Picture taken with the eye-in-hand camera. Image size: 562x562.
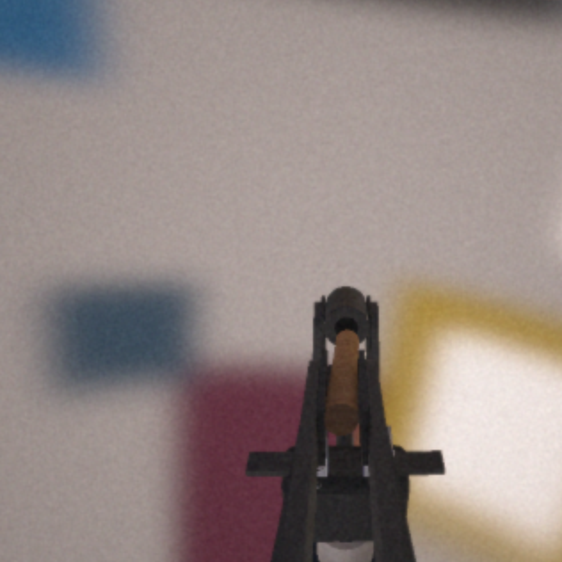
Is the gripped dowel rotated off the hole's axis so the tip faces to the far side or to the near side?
far side

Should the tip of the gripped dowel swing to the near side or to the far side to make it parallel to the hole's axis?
near side

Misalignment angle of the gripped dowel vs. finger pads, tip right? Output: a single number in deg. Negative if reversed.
2

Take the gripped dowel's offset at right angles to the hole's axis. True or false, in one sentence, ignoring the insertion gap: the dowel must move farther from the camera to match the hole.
True, it must move farther from the camera.
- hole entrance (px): (346, 328)
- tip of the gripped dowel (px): (347, 341)
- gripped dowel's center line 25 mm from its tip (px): (345, 364)
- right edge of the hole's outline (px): (358, 327)
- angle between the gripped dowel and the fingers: 12 degrees
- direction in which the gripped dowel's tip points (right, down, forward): [0.02, -0.18, 0.98]
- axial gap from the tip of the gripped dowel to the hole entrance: 30.2 mm
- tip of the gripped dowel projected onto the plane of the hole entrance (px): (346, 310)
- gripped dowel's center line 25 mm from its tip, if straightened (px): (348, 374)
